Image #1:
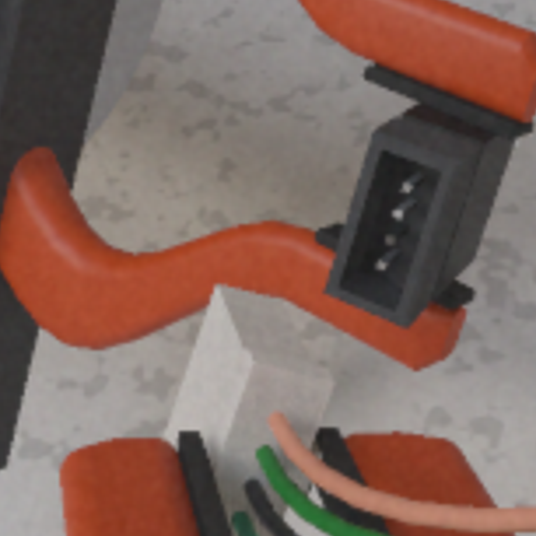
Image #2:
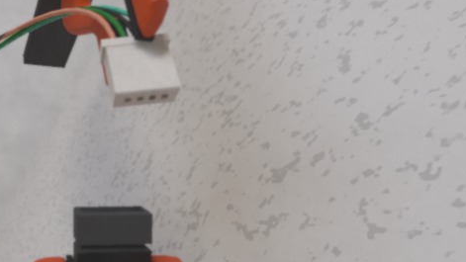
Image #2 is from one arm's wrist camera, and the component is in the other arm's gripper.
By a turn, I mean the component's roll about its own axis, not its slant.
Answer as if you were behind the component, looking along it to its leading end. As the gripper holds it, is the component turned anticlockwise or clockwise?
clockwise
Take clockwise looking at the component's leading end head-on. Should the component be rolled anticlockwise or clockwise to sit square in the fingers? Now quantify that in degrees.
16° clockwise
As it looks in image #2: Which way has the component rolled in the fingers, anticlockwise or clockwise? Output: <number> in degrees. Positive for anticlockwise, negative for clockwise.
+16
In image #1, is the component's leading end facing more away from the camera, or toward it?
away
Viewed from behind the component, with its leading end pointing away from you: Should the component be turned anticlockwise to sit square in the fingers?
yes
